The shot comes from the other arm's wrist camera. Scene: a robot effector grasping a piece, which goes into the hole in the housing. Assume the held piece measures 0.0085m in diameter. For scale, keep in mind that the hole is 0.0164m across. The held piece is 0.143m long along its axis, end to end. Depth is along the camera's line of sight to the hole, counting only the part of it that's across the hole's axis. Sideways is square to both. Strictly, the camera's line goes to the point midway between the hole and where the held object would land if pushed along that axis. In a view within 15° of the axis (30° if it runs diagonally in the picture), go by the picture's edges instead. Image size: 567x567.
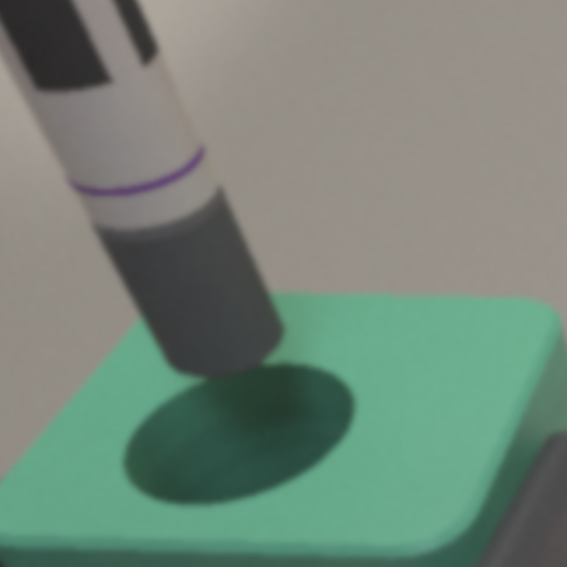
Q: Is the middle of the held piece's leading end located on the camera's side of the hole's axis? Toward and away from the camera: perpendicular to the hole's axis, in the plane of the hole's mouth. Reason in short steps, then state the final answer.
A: Leading end at (230, 351), hole at (241, 430)
Gap along the axis ≈ 3.3 mm
Pushed straight in, it lands at (247, 384)
Its miss has a component of 41.2 px away from the camera
Scale that way ≈ 7.54 px/mm
Offset = 41.2 / 7.54 = 5.5 mm
Final answer: No

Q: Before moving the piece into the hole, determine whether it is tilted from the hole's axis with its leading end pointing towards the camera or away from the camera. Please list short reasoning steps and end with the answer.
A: If it were straight, the piece would be seen about 58° from end-on
It's seen about 55° from end-on
Its tail end leans 58 - 55 = 3° towards the camera, so its leading end points away from the camera
Final answer: Away
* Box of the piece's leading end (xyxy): [183, 324, 275, 379]
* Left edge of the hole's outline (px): (125, 474)
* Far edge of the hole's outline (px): (214, 376)
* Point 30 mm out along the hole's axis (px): (42, 56)
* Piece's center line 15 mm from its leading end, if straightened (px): (142, 180)
